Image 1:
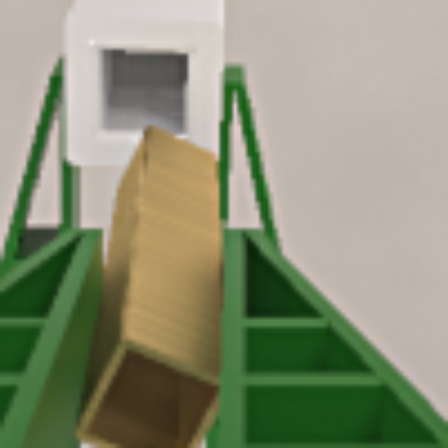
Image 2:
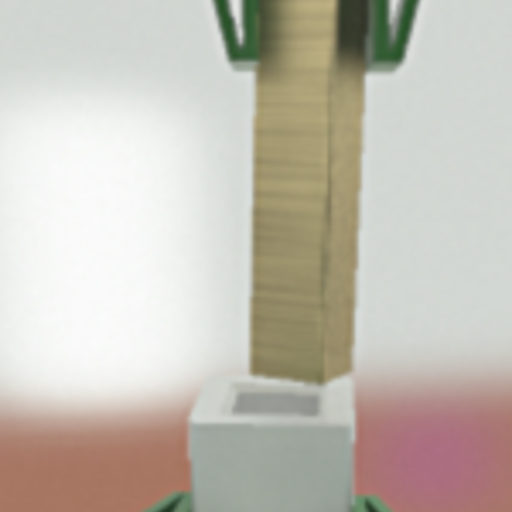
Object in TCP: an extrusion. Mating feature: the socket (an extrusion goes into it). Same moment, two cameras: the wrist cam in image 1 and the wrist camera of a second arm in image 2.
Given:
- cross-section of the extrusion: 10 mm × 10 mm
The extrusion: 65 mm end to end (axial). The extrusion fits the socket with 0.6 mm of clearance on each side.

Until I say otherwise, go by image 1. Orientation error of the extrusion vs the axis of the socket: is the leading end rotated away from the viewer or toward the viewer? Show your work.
If it were straight, the extrusion would be seen about 22° from end-on
It's seen about 18° from end-on
Its back end leans 22 - 18 = 4° toward the viewer, so its leading end points away from the viewer
=> away

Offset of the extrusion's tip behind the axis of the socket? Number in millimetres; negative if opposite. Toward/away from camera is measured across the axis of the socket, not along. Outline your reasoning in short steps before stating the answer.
Image 1: leading end at (167, 173), socket at (143, 94)
Image 2: leading end at (301, 373), socket at (276, 398)
Let g be the gap along the axis, d the offset away from image 1's camera, and s the offset to the right in image 1
s ≈ 4.5 mm
In image 1 it looks 9.4 mm out along the axis: 0.33 g + 0.94 d - 0.04 s = 9.4
In image 2 it looks 3.1 mm out along the axis: 0.95 g - 0.31 d - 0.05 s = 3.1
Solving: g = 6.1 mm, d = 8.0 mm
=> 8.0

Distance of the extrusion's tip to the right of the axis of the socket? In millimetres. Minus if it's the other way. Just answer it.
4.5

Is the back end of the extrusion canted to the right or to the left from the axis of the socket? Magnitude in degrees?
right, 1°

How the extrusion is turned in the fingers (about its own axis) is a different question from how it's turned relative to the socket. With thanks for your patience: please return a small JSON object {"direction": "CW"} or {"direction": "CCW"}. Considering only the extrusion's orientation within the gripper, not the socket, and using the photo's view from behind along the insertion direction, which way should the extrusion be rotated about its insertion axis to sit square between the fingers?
{"direction": "CCW"}

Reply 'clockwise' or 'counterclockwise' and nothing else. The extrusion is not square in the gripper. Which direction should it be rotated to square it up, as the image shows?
counterclockwise

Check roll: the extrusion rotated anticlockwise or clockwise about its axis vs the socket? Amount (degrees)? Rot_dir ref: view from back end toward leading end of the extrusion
clockwise, 23°

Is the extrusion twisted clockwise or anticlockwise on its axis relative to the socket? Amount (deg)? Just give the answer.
clockwise, 23°

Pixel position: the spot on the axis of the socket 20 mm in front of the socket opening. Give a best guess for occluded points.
(133, 150)

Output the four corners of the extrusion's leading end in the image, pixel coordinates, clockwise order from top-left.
(148, 123), (219, 155), (185, 221), (115, 190)

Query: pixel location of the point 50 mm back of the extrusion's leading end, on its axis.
(157, 336)

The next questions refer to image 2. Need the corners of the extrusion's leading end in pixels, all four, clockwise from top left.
(246, 375), (282, 361), (354, 370), (322, 385)

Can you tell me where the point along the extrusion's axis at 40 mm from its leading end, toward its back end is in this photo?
(312, 26)

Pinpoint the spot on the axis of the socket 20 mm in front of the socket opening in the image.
(276, 247)

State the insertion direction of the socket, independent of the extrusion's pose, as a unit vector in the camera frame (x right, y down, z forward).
[-0.02, 0.95, 0.32]

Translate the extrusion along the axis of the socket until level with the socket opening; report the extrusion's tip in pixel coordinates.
(301, 420)

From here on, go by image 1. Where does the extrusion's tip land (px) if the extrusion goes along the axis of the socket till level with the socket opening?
(169, 155)
